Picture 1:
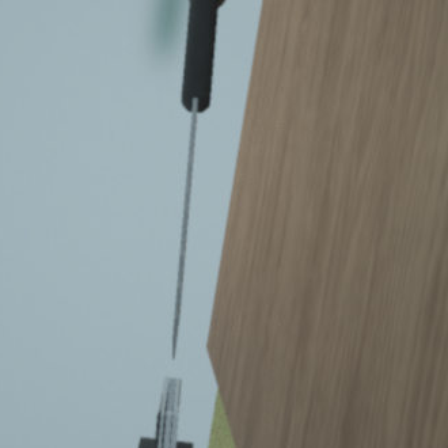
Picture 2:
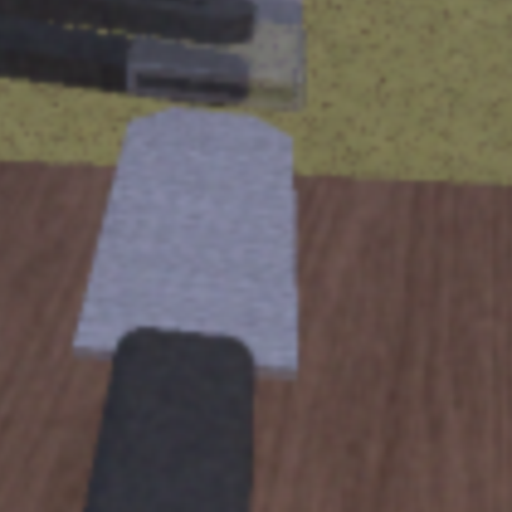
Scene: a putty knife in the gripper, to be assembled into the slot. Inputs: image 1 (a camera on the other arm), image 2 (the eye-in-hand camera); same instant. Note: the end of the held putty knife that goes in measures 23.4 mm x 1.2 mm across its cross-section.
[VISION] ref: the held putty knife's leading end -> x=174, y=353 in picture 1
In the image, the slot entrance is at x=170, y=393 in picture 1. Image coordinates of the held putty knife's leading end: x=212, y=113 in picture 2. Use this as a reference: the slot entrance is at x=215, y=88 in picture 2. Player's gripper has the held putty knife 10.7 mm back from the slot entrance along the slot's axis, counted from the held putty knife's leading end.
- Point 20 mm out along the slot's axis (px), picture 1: x=177, y=319
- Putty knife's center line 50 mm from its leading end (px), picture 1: x=189, y=178
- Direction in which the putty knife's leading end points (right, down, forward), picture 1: [-0.09, 0.99, -0.13]
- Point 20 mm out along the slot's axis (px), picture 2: x=209, y=137
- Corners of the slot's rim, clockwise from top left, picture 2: x=137, y=74, x=294, y=89, x=293, y=102, x=136, y=87
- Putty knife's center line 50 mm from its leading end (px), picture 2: x=195, y=268
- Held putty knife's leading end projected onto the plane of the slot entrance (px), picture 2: x=215, y=88
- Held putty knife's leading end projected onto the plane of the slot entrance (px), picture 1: x=170, y=393

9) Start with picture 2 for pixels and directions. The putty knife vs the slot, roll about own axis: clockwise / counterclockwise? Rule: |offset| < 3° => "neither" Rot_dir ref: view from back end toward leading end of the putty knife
neither
